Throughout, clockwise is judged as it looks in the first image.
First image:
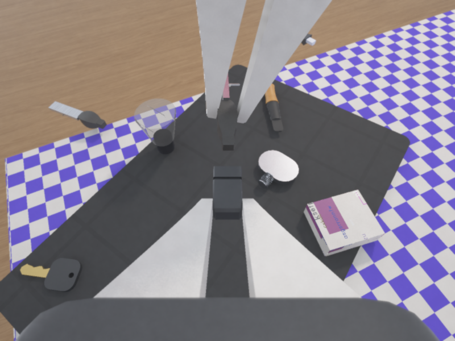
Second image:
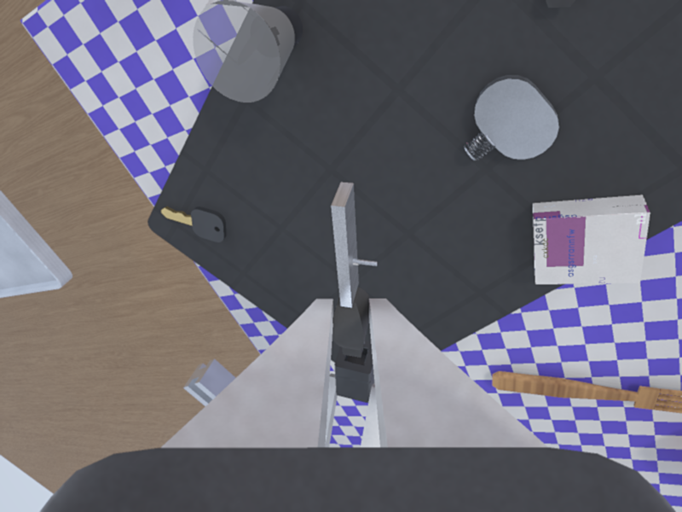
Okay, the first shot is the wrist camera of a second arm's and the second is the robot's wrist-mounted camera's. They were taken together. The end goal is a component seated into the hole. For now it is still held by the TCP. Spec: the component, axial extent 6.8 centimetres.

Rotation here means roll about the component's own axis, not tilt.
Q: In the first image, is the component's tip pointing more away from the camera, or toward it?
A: toward

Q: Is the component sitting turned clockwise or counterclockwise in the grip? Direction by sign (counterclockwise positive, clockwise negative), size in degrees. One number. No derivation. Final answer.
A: 13.0

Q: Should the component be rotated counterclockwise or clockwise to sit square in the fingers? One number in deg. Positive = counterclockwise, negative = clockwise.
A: -13.0
